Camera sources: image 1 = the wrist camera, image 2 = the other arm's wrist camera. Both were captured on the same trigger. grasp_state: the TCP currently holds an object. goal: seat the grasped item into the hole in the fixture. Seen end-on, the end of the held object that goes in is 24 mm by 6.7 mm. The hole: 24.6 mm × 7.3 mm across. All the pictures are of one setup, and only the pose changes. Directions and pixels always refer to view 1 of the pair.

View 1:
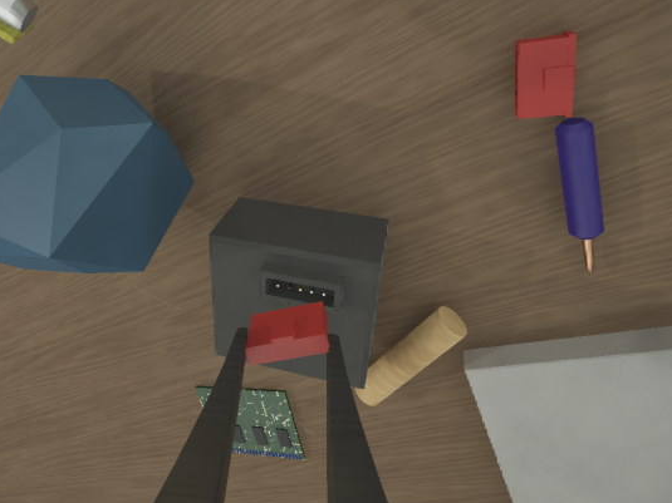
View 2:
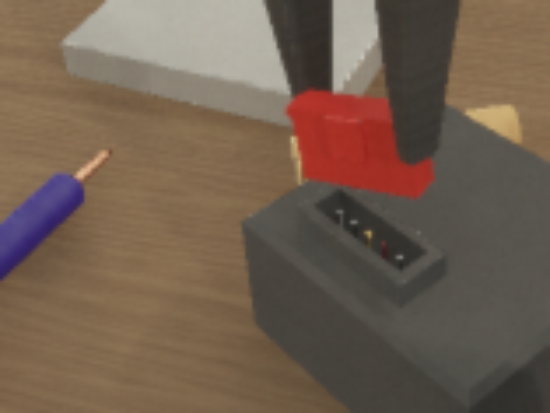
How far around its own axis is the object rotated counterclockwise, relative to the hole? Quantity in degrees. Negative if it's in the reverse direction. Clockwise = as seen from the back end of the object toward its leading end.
18
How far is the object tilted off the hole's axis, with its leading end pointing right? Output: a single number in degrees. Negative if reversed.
-12
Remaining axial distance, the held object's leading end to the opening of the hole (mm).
12.5 mm

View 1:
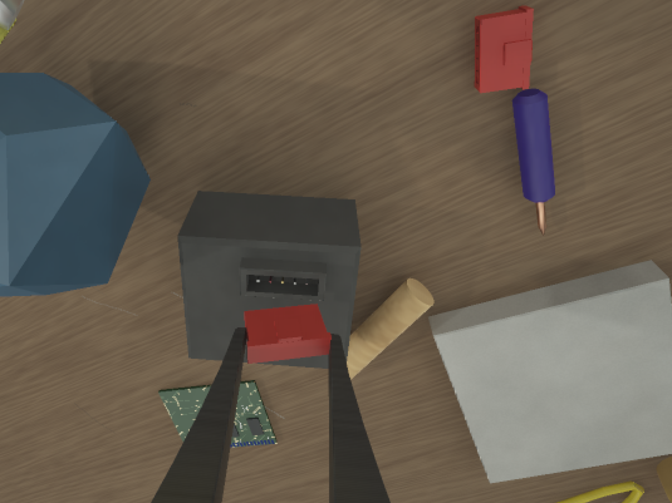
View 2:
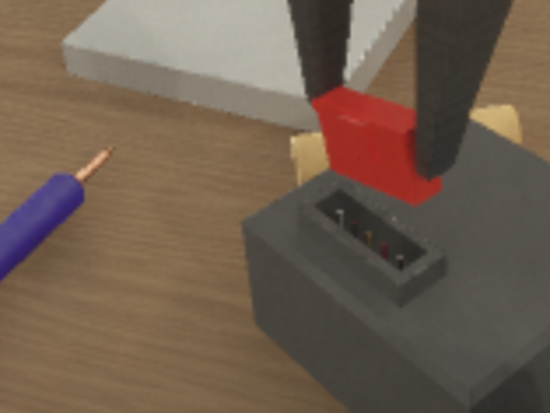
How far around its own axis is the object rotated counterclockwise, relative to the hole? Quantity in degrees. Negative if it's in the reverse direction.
0
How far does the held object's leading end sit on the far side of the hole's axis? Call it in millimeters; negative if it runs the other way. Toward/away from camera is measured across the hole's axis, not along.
4.6
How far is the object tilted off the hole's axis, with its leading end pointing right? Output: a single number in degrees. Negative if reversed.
-14
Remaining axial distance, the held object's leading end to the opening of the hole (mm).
9.2 mm

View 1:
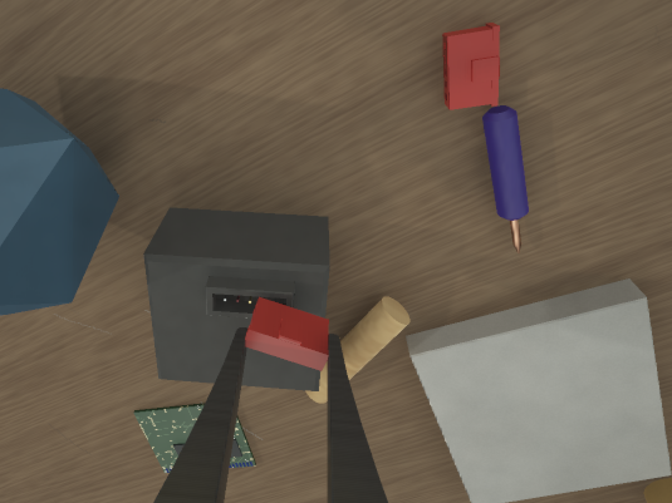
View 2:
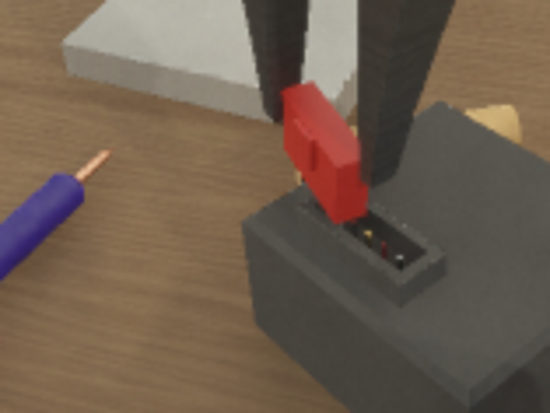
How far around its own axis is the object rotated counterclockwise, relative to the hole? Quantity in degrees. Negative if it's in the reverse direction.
-16
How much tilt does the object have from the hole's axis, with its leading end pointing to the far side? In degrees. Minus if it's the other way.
-2
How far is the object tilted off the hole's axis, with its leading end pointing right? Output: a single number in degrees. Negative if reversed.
3
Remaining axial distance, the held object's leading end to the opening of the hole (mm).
2.3 mm

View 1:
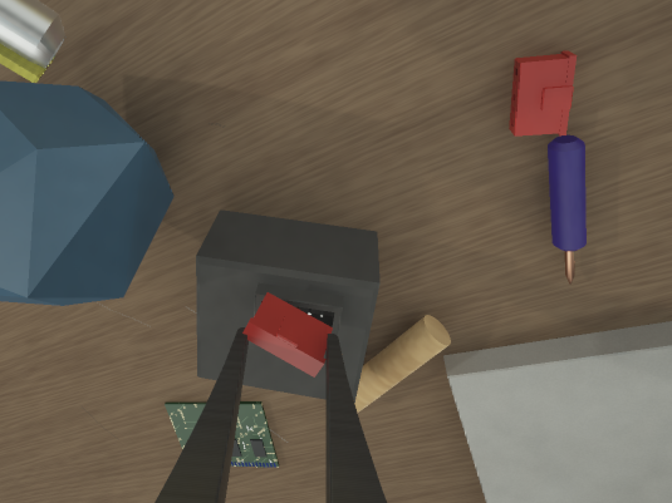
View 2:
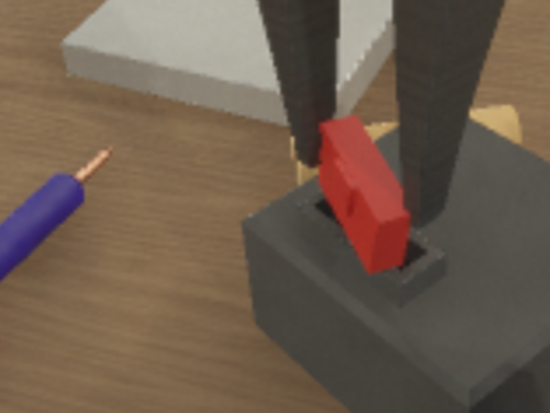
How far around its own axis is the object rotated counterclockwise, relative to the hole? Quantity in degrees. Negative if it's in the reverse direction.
-18
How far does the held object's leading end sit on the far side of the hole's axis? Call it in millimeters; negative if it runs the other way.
-2.6
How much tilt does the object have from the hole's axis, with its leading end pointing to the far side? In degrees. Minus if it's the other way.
-2
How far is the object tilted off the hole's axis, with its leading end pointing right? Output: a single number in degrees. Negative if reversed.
9
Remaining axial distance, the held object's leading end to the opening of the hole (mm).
3.3 mm

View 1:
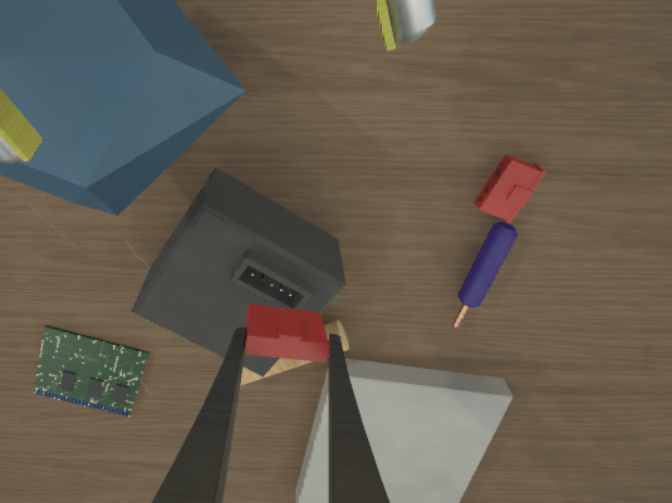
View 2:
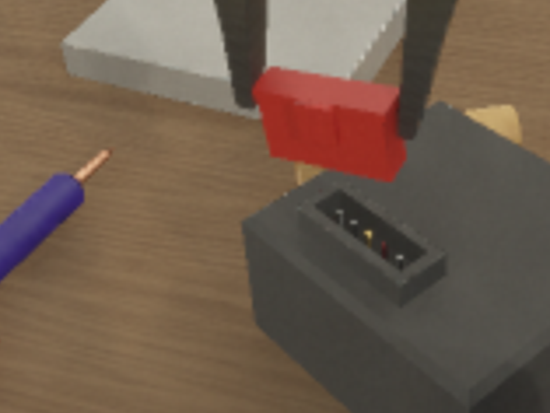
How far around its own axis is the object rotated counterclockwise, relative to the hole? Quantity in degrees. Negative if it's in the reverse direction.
22
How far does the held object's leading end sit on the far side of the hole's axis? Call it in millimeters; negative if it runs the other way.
-3.9
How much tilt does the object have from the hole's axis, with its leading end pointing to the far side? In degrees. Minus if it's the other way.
2
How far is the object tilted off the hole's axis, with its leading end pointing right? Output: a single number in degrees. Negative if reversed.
-6
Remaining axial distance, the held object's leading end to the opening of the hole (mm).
19.9 mm
